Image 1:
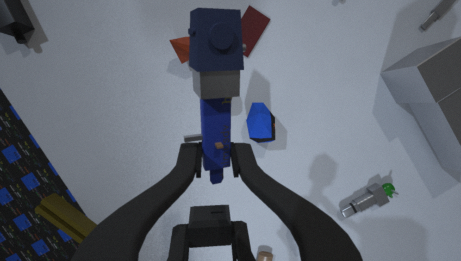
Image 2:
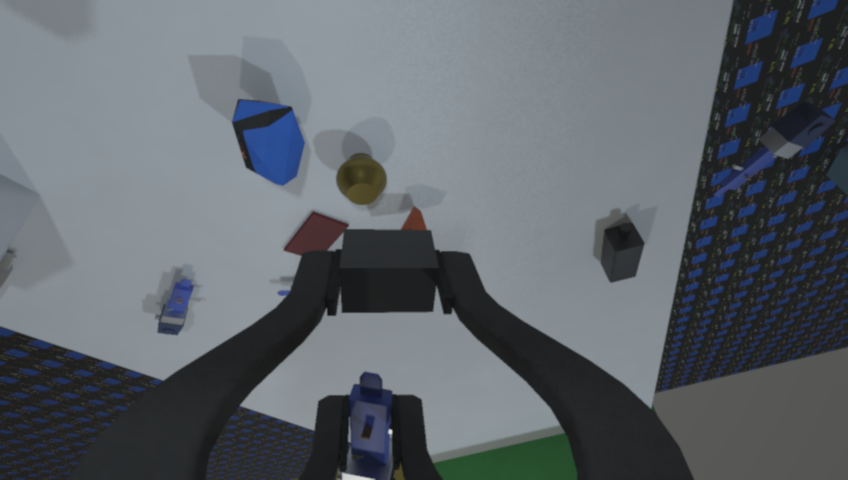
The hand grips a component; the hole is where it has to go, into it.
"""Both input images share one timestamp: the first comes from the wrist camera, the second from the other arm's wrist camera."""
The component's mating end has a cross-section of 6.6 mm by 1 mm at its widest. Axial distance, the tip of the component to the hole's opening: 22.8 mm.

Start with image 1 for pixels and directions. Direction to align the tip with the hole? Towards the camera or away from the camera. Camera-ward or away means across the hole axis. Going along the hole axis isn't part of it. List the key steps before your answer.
Image 1: tip at (216, 183), hole at (217, 212)
Image 2: tip at (371, 373), hole at (371, 298)
Let g be the gap along the axis, d the offset away from image 1's camera, and s the offset to the right in image 1
s ≈ 0.1 mm
In image 1 it looks 12.8 mm out along the axis: 0.73 g + 0.68 d = 12.8
In image 2 it looks 20.5 mm out along the axis: 0.73 g - 0.68 d + 0.01 s = 20.5
Solving: g = 22.8 mm, d = -5.7 mm
So: away
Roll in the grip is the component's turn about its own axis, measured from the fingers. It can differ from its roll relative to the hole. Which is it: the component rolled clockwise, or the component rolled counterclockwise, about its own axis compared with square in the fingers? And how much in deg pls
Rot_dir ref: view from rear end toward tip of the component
counterclockwise, 14°
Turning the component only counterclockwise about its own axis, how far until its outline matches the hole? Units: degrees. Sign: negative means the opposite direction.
-14
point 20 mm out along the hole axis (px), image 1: (216, 181)
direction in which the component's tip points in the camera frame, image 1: [-0.01, 0.92, 0.39]
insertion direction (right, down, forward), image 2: [0.08, -0.82, -0.57]
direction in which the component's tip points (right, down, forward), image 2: [0.08, -0.82, -0.57]
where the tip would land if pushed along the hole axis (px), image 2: (371, 314)
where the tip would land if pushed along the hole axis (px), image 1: (217, 220)
